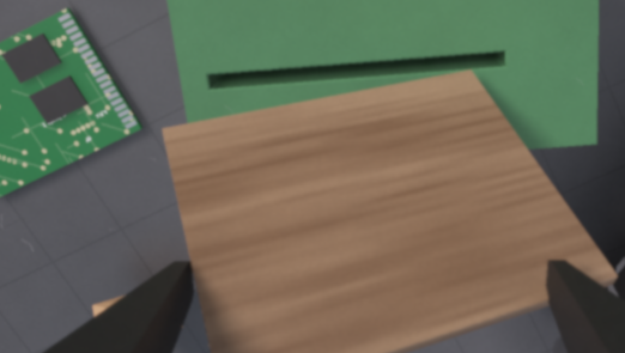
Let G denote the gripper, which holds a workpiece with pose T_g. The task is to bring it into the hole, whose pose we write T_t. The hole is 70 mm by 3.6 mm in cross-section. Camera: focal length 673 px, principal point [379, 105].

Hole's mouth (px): [356, 70]
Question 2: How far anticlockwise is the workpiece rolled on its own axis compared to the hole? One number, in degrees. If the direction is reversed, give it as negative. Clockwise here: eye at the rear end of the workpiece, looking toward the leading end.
-5
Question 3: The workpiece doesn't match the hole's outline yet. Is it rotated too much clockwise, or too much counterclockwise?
It's rotated too much clockwise.
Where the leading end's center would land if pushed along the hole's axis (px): [331, 83]
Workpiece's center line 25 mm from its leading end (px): [368, 187]
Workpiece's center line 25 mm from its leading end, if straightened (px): [319, 139]
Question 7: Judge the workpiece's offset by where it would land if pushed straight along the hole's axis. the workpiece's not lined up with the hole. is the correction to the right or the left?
to the right
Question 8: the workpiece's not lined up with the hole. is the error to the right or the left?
to the left
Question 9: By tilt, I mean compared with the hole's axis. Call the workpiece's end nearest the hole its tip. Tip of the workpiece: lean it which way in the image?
Right
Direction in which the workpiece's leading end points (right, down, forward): [-0.36, -0.67, 0.65]
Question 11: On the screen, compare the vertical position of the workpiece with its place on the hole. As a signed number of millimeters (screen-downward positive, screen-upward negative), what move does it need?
-3.1 mm
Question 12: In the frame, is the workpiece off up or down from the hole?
down
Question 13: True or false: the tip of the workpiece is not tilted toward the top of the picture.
False
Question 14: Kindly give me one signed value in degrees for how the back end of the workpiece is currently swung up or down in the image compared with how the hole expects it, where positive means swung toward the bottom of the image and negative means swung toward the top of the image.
+27°
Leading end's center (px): [328, 100]
